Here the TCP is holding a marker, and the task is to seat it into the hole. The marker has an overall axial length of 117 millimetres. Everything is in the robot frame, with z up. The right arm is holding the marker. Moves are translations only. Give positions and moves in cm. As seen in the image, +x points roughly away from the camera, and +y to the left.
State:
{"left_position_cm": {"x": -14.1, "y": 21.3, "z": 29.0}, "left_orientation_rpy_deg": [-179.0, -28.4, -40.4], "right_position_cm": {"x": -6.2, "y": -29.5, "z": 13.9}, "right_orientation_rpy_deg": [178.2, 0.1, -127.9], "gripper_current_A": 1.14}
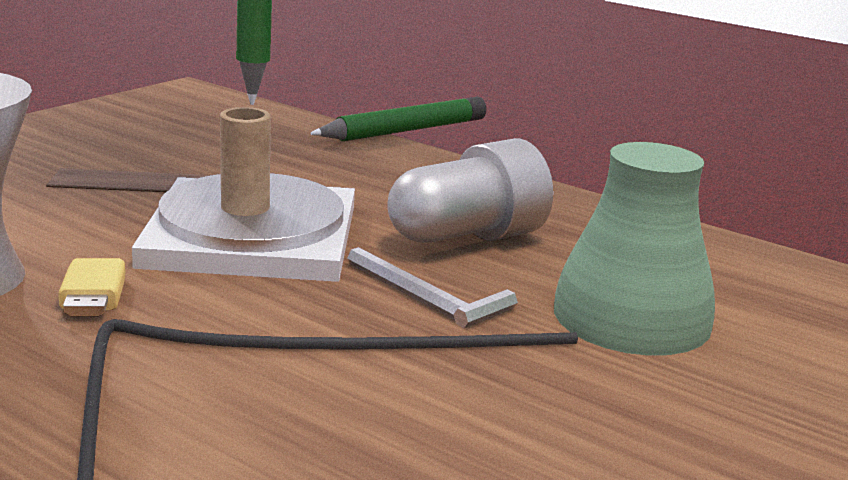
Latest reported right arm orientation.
[178.2, 0.1, -127.9]
